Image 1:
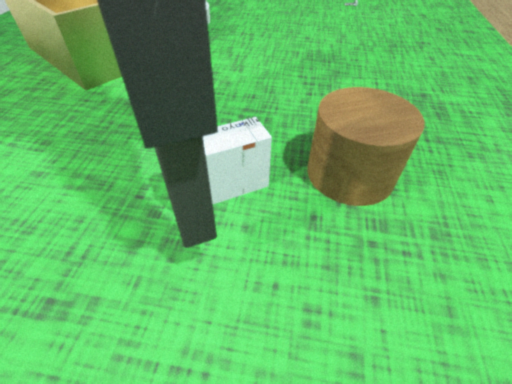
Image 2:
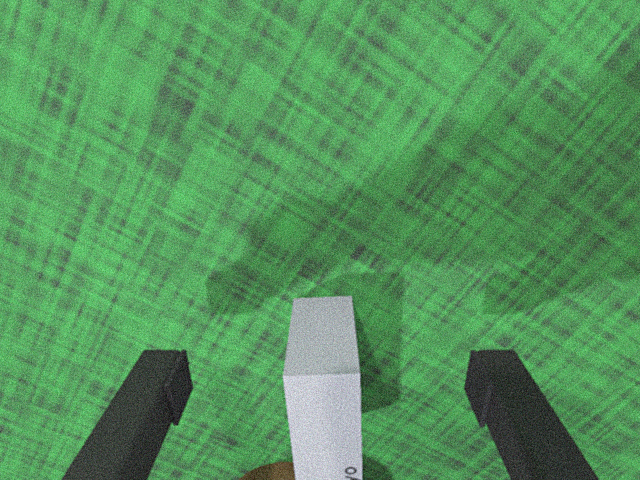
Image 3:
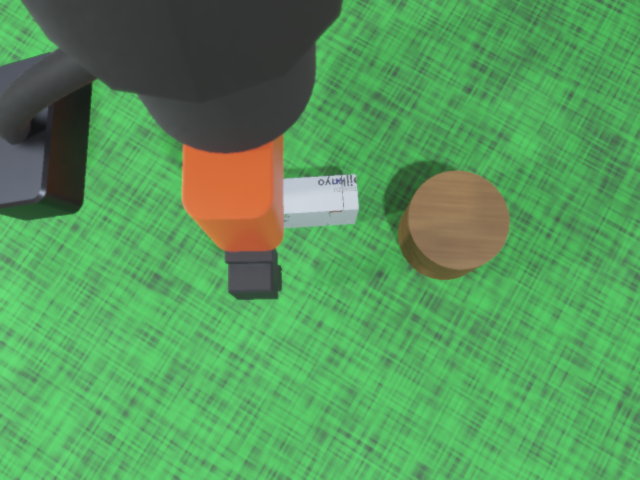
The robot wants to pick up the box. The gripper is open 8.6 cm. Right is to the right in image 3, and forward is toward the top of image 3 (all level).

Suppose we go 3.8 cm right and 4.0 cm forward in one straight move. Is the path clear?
No
